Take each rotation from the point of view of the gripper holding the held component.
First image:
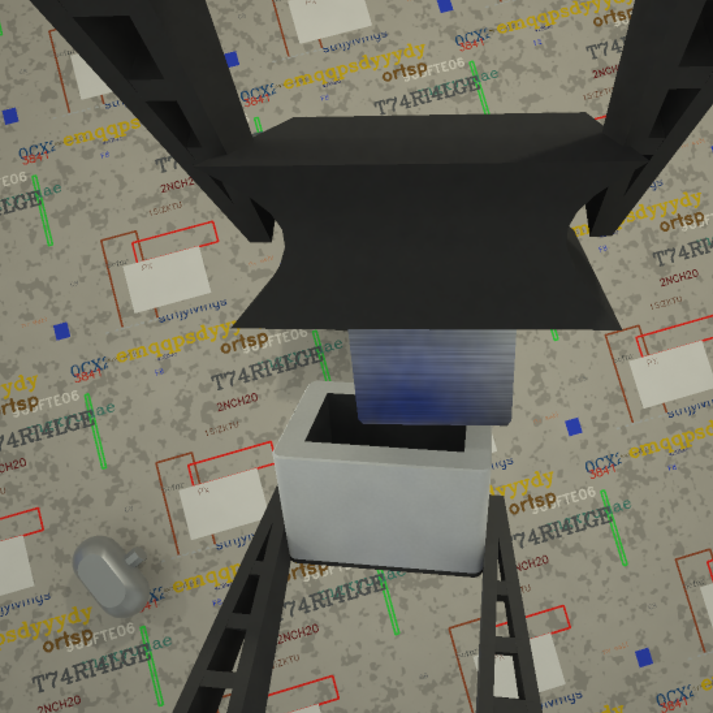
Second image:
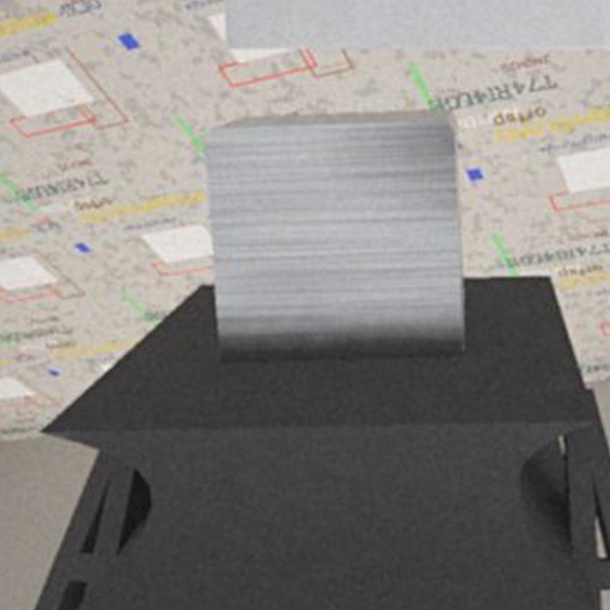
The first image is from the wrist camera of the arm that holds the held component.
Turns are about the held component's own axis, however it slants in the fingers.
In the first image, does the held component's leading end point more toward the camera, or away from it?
Away
